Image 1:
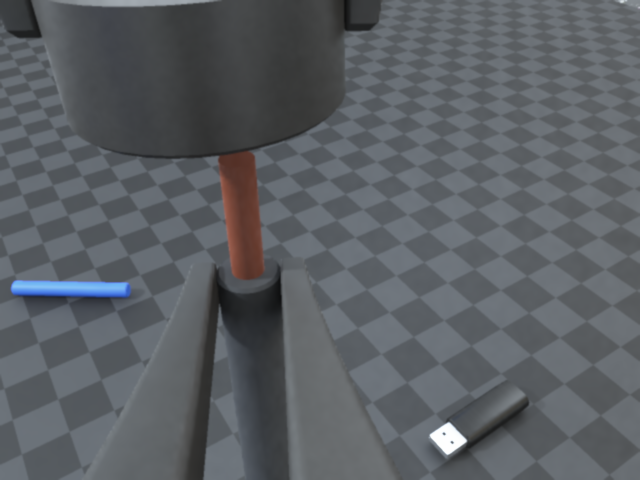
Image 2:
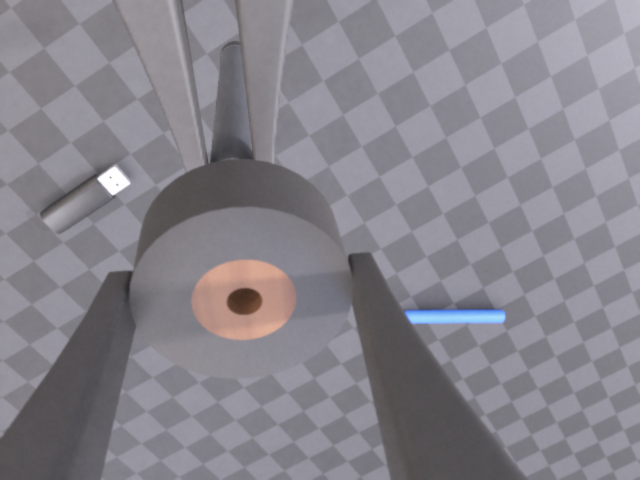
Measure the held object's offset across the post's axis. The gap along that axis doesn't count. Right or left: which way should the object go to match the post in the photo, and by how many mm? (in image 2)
Left, 2 mm
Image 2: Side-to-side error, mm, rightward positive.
2 mm
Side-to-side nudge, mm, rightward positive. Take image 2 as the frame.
-2 mm
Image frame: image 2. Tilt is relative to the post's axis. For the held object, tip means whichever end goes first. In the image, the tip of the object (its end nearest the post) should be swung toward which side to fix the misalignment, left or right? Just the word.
right
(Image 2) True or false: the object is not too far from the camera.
True
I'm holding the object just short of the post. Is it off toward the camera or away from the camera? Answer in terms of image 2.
It's off toward the camera.
